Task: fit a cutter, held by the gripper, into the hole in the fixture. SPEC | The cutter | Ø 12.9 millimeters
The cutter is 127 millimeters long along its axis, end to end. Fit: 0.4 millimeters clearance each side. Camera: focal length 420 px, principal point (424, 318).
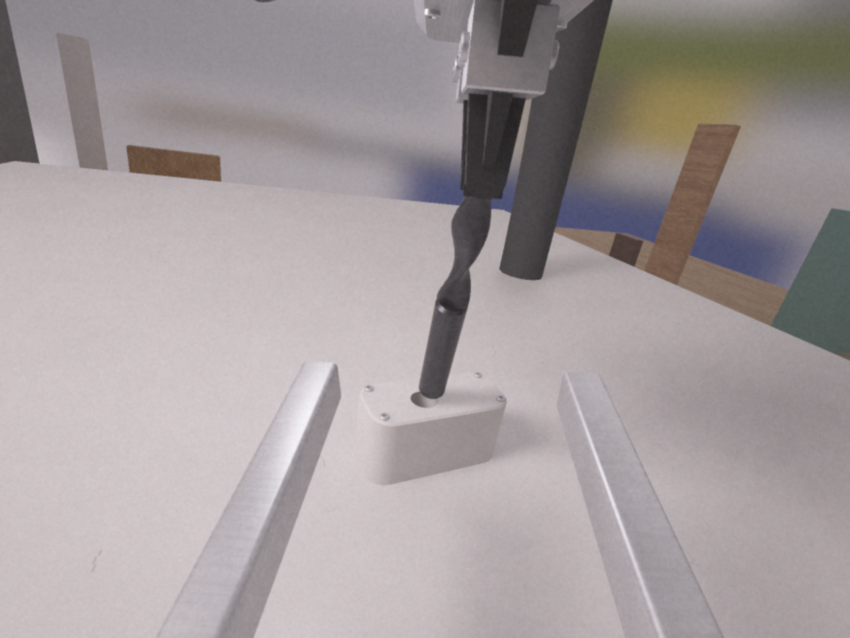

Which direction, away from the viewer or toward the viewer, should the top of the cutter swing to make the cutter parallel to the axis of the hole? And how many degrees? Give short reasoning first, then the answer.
If it were straight, the cutter would be seen about 57° from end-on
It's seen about 37° from end-on
Its top leans 57 - 37 = 20° toward the viewer, so its leading end points away from the viewer
Answer: 20° away
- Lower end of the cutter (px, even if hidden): (431, 389)
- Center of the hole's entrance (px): (424, 399)
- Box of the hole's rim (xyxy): [410, 391, 438, 408]
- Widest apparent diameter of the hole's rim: 28 px
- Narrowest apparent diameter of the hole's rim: 16 px
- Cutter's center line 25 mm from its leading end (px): (439, 355)
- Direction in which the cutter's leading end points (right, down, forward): [-0.13, 0.71, 0.69]
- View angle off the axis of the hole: 56°
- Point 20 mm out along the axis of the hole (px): (430, 363)
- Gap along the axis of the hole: 5.5 mm
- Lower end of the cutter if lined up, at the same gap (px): (426, 389)
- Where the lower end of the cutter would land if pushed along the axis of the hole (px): (429, 399)
